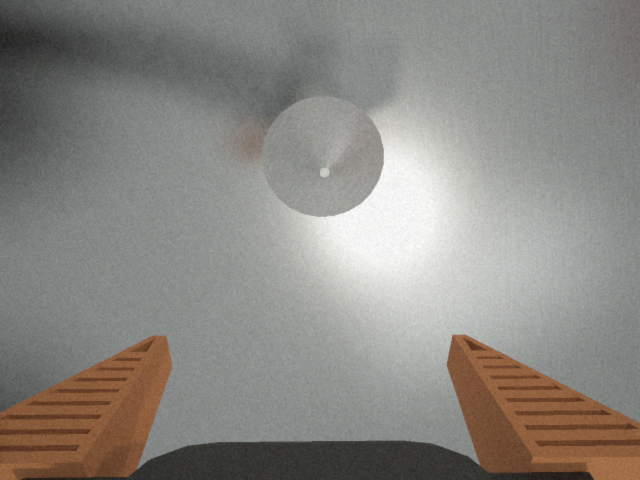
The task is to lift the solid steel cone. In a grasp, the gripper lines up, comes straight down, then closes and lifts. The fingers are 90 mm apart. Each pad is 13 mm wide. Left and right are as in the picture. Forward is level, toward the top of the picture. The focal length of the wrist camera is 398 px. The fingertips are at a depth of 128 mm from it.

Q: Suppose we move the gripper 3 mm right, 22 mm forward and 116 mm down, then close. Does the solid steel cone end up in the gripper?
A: No.

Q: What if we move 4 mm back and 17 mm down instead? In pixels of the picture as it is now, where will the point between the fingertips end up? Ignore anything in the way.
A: (310, 328)

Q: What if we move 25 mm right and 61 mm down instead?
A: (365, 259)

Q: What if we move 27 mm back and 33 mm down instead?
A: (311, 345)

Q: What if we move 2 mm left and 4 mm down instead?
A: (304, 342)

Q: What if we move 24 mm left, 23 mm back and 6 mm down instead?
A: (244, 391)

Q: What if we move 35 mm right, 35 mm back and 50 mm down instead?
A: (384, 333)

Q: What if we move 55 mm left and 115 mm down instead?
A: (215, 216)
